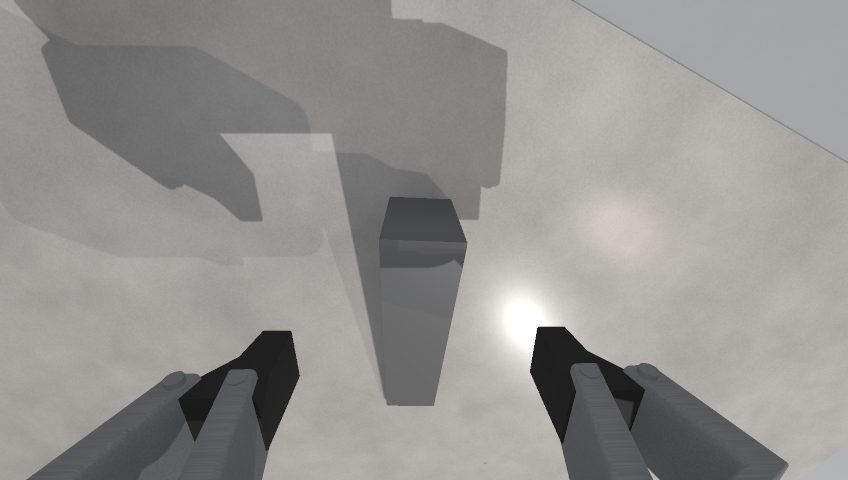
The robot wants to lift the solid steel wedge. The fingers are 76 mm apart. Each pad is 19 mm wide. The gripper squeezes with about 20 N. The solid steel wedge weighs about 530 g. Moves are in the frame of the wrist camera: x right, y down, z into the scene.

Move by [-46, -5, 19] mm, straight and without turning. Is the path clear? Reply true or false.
false

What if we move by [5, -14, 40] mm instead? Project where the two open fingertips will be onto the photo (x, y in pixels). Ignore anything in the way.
[343, 290] and [515, 288]

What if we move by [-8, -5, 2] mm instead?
[272, 336] and [505, 332]

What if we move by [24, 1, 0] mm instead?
[372, 357] and [608, 353]

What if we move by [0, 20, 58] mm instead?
[341, 355] and [494, 352]

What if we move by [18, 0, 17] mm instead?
[363, 338] and [566, 335]

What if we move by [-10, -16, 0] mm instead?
[264, 303] and [502, 300]

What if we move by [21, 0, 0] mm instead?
[362, 354] and [598, 350]

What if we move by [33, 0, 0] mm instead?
[399, 354] and [635, 350]
